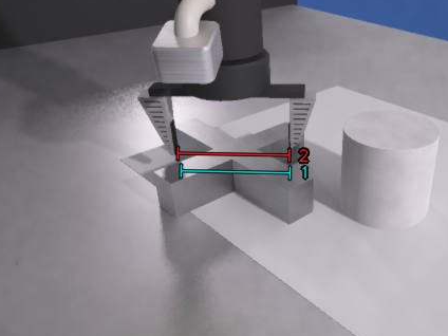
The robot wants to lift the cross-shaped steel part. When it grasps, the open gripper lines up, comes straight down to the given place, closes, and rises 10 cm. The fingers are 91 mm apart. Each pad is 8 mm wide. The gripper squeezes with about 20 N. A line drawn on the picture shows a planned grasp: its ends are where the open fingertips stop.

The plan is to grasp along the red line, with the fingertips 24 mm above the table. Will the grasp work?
Yes
